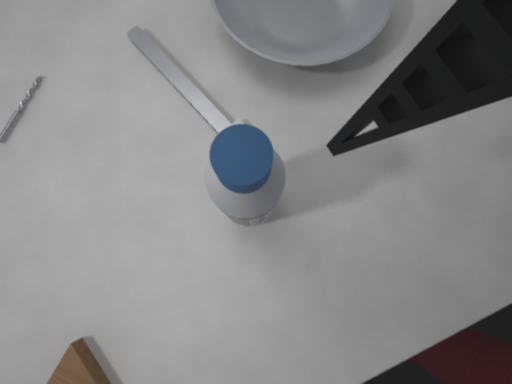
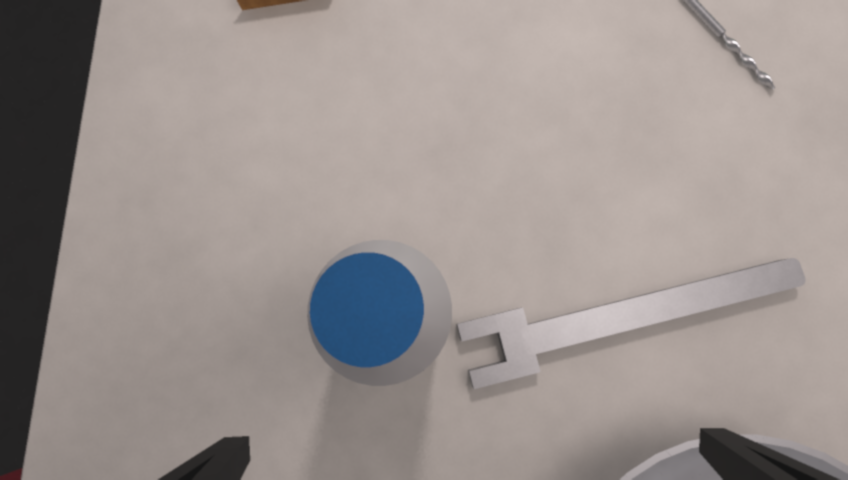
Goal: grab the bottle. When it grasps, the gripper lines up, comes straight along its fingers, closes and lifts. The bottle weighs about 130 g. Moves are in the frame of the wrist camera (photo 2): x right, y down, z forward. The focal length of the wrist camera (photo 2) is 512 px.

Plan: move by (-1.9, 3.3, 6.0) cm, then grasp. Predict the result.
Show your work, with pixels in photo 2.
Open fingertips: (252, 475) and (531, 470)
Their height above the table: 9.4 cm
Way in: clear.
Between the pads: nothing. They close 2.9 cm to the side of it.
Answer: The fingers miss it, and close on air.

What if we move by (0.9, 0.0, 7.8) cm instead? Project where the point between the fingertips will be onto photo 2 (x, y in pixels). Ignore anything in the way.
(477, 353)
